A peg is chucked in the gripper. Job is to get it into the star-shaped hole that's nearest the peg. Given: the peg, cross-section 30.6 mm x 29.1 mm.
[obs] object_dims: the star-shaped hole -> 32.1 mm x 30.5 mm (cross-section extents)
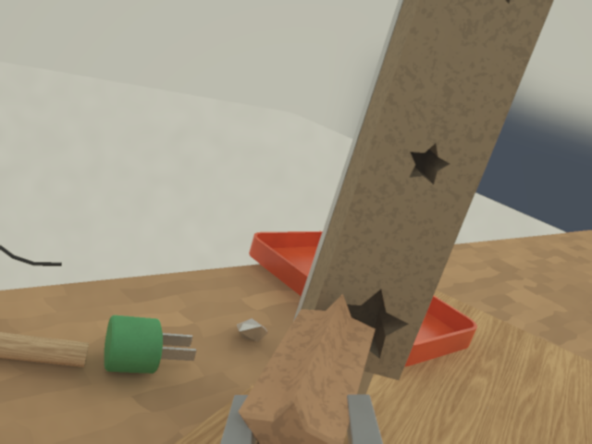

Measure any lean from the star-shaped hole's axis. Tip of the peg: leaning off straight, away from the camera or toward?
Away

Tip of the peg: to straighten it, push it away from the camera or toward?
Toward

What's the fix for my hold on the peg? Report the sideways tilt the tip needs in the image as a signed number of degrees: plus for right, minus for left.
-13°

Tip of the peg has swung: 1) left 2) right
2

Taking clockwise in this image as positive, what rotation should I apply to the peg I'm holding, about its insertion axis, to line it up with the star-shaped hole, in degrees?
+7°

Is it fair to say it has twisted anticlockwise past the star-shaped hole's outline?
Yes

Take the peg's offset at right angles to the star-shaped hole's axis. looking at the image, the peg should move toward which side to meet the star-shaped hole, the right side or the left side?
the right side

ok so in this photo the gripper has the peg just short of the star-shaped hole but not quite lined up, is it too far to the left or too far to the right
too far to the left
